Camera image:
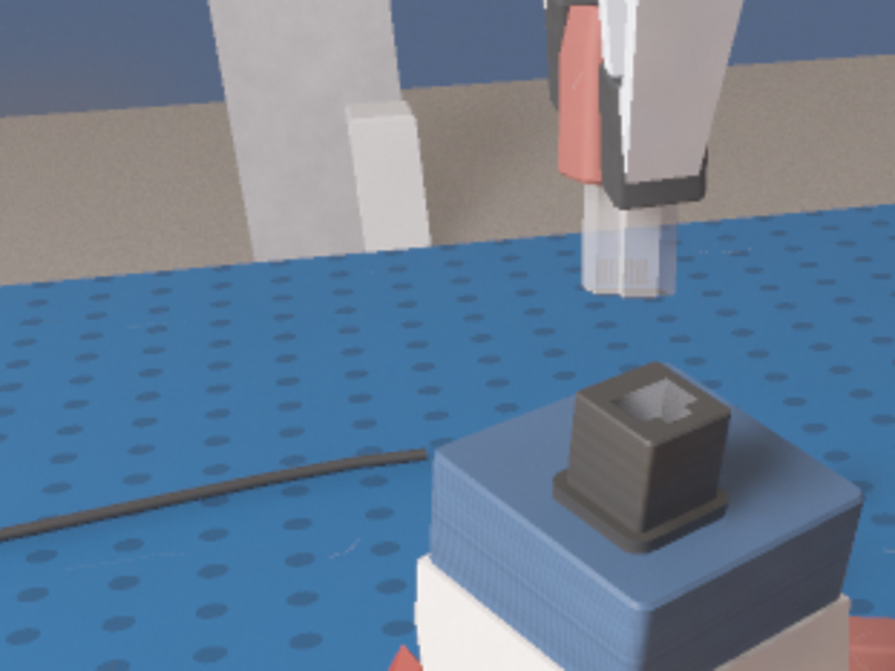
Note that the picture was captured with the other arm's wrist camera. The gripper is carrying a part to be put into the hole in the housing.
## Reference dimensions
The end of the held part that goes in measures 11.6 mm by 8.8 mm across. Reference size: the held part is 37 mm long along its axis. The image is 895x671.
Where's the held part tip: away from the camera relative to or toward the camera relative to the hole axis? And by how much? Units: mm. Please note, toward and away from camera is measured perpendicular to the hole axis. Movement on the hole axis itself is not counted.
Toward, 0.4 mm

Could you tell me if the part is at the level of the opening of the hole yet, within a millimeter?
No
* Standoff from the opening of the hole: 17.2 mm
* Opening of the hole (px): (654, 400)
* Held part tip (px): (628, 291)

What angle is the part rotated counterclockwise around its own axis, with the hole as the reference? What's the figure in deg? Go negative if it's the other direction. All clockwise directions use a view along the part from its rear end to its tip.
-27

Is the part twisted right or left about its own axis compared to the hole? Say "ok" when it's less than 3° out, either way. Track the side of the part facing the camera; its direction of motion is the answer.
Left

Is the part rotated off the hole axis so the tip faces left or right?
Right

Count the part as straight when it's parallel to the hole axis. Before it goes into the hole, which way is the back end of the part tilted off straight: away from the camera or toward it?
The back end is tilted 20° away from the camera.

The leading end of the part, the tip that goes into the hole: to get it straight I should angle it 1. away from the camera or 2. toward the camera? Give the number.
1
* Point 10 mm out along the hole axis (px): (662, 341)
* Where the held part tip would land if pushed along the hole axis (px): (615, 395)
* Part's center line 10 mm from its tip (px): (630, 218)
